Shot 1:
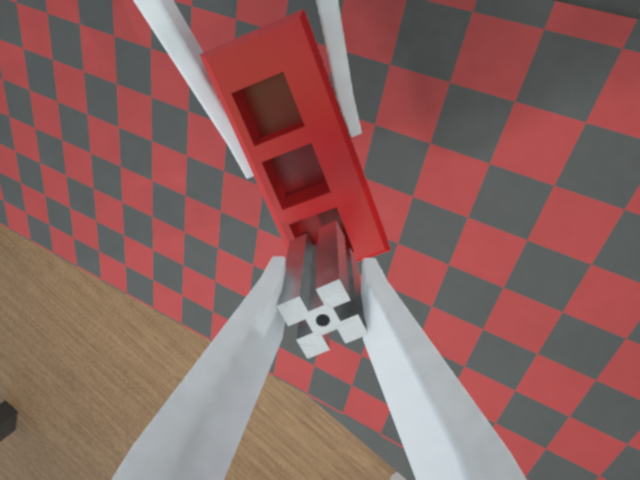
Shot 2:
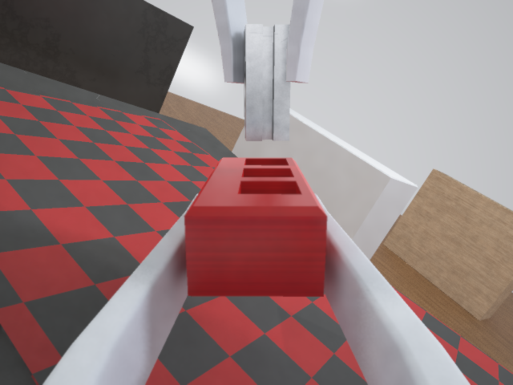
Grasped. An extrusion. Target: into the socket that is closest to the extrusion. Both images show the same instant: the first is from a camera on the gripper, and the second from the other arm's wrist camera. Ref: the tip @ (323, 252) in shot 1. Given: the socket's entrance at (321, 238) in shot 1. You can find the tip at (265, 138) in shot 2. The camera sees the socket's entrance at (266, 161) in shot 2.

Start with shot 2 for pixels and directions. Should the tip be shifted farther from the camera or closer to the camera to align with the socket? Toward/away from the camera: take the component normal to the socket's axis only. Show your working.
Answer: Shot 2: tip at (265, 138), socket at (266, 161)
Shot 1: tip at (323, 252), socket at (321, 238)
Let g be the gap along the axis, d the offset away from shot 2's camera, and s the offset to the right in shot 2
s ≈ -0.3 mm
In shot 2 it looks 11.2 mm out along the axis: 0.99 g + 0.16 d = 11.2
In shot 1 it looks 5.5 mm out along the axis: 0.37 g + 0.87 d + 0.34 s = 5.5
Solving: g = 11.0 mm, d = 1.7 mm
Answer: closer

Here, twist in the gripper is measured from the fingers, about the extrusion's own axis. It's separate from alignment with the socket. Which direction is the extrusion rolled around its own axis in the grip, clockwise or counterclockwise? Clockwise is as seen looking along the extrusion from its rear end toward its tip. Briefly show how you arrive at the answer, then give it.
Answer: Across its tip, its midline runs from (245, 138) to (286, 138)
Square in the fingers, that would run from (247, 138) to (285, 139)
So it's rolled about 27° counterclockwise
Answer: counterclockwise

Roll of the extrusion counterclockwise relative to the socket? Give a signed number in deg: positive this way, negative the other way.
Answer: 5

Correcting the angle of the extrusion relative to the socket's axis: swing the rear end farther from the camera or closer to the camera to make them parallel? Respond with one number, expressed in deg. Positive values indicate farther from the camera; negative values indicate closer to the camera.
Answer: 0
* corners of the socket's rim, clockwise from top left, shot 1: (288, 224), (336, 206), (354, 251), (307, 268)
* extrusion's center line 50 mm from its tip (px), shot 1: (322, 319)
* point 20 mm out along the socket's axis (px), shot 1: (321, 258)
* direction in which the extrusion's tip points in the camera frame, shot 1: [0.01, -0.37, 0.93]
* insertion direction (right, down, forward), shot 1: [0.01, -0.37, 0.93]
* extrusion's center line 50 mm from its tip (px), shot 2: (266, 28)
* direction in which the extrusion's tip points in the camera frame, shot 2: [0.00, 0.97, 0.24]
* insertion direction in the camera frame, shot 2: [0.00, 0.97, 0.24]
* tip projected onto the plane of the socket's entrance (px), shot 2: (265, 161)
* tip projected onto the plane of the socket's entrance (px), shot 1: (324, 242)

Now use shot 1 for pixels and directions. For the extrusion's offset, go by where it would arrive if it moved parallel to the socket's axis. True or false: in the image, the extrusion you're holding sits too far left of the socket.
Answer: False

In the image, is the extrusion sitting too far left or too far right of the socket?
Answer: Right
